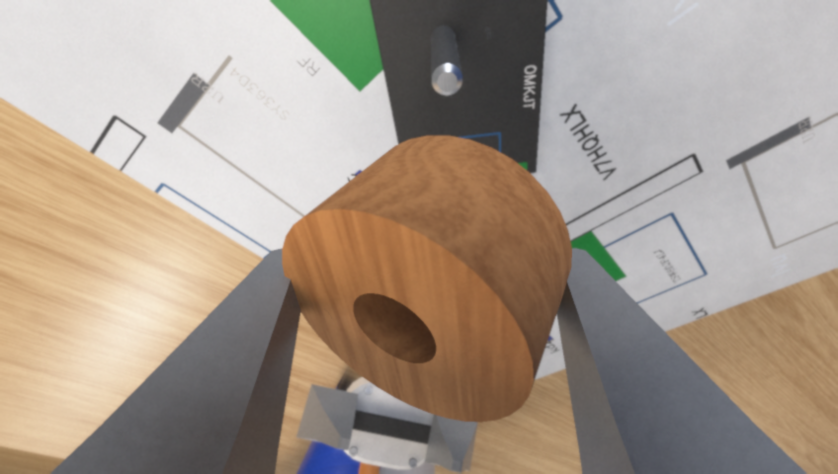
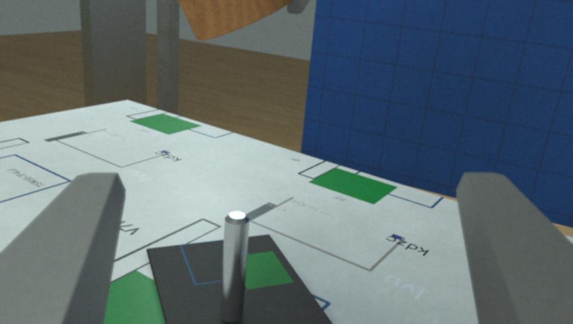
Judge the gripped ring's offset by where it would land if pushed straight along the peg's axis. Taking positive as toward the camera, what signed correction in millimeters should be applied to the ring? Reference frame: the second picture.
+1.3 mm

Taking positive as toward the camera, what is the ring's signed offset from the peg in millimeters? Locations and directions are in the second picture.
-1.3 mm

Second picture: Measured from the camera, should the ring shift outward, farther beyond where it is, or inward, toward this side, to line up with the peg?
Inward

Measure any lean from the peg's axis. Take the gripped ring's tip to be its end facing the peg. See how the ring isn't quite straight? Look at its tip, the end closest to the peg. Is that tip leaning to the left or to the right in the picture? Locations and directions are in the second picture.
Right

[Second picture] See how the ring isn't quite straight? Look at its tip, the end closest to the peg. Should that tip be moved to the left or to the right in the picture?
Left

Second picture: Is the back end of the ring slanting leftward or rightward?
It slants leftward.

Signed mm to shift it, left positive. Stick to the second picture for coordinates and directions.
-1.4 mm

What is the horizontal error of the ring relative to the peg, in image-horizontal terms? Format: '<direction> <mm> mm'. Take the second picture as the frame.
left 1.4 mm

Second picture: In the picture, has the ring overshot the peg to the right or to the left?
It has overshot to the left.

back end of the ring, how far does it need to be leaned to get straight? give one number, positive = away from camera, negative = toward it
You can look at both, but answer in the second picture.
+3°

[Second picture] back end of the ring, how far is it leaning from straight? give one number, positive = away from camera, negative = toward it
-3°

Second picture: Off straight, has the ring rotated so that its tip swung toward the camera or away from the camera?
Away from the camera
